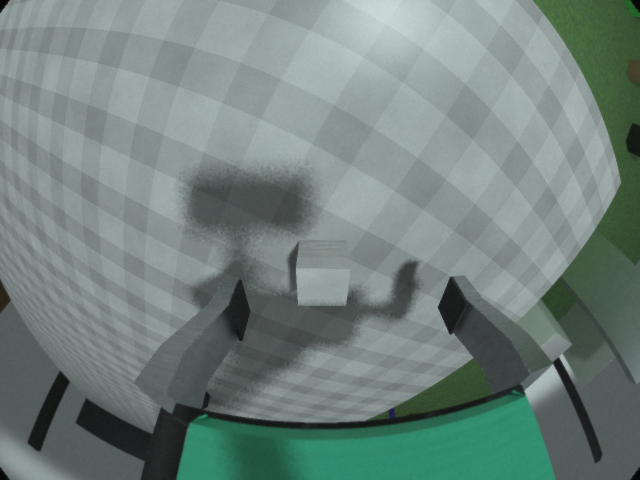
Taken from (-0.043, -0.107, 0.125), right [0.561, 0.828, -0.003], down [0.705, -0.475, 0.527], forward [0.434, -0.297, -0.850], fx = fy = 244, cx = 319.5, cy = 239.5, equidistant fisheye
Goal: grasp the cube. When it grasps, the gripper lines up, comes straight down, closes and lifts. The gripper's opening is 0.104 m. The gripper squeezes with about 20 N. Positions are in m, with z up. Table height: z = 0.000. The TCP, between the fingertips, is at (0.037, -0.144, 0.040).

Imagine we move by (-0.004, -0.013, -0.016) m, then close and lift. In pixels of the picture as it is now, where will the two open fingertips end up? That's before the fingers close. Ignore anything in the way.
(233, 281) and (412, 280)

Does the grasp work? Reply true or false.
true

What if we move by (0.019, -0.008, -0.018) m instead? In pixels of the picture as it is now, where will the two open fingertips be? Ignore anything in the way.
(265, 298) and (429, 295)

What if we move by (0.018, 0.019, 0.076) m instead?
(283, 459) and (536, 408)
